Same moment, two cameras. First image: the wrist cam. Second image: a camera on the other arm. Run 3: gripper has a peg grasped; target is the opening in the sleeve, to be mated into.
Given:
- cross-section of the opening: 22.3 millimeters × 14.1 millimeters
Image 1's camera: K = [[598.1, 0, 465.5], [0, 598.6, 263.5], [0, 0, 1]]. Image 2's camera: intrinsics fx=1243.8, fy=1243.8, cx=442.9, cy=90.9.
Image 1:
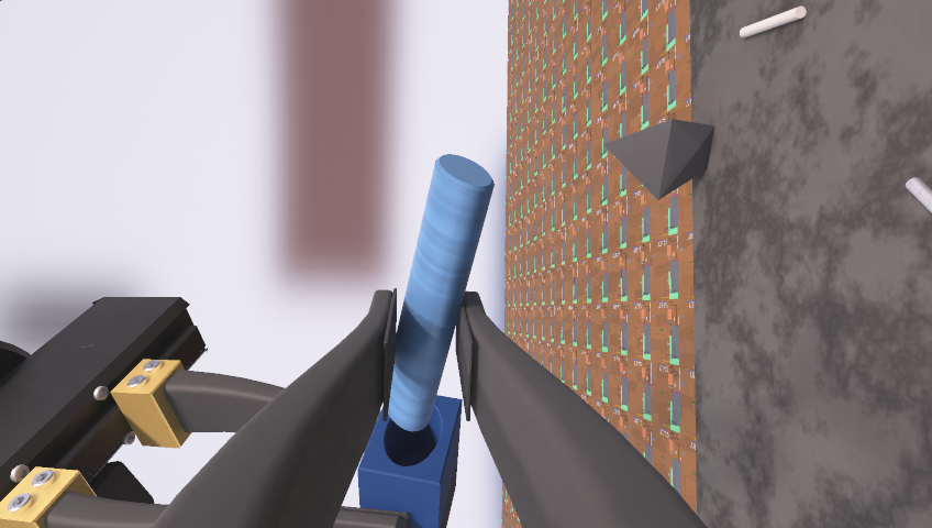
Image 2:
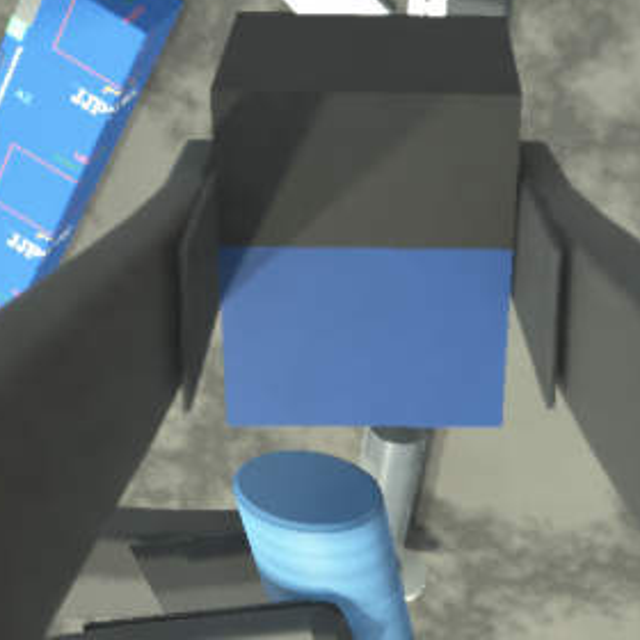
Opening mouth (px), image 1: [413, 430]
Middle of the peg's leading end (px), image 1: [406, 404]
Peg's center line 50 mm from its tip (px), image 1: [454, 211]
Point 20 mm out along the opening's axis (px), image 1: [414, 374]
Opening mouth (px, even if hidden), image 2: [367, 368]
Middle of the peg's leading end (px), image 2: [305, 486]
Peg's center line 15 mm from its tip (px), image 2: [326, 564]
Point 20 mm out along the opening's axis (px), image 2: [366, 505]
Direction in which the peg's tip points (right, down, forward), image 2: [-0.12, -0.83, -0.55]
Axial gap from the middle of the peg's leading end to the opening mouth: 17 mm
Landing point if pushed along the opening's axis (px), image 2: [303, 368]
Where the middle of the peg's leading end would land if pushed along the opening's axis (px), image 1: [406, 452]

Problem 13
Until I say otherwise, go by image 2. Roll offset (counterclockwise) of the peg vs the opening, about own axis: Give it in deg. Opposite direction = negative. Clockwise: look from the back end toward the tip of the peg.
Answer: 23

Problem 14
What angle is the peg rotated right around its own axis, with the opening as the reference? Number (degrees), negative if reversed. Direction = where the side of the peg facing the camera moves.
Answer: -23

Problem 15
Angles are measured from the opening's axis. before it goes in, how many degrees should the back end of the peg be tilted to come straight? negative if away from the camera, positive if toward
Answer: +9°

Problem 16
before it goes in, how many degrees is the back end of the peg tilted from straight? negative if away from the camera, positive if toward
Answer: -9°

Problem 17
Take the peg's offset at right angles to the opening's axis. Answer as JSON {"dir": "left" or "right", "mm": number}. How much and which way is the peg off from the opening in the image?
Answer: {"dir": "left", "mm": 7}

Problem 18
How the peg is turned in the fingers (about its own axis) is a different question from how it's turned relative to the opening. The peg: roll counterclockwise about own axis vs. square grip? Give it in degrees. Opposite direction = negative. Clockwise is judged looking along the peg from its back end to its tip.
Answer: 11

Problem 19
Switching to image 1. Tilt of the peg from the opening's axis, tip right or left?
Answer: Left

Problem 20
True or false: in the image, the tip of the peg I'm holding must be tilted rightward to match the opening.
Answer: True

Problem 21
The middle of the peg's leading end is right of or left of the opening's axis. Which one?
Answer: Left

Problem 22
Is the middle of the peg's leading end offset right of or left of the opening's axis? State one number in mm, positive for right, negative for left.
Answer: -2
